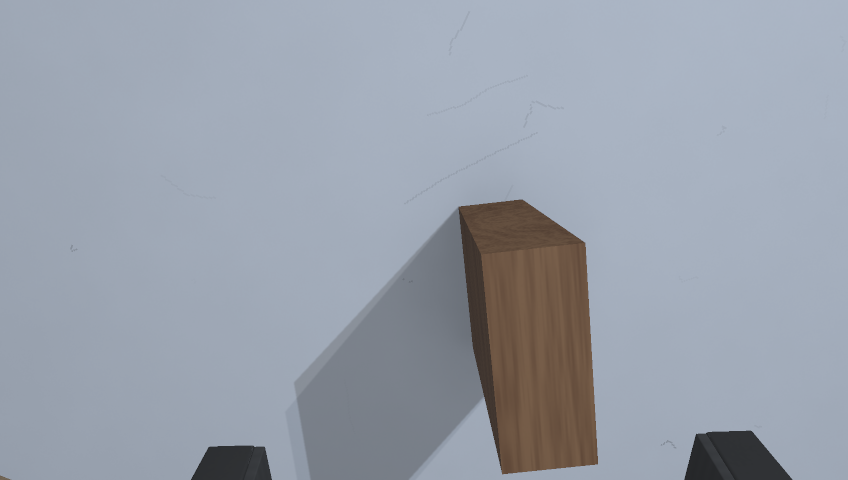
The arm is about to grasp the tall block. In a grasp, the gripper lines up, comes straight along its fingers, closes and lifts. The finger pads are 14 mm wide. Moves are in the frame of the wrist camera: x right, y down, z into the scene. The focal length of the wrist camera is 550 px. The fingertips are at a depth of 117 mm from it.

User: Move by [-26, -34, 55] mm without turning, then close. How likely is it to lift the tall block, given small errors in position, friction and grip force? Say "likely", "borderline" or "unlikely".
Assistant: unlikely
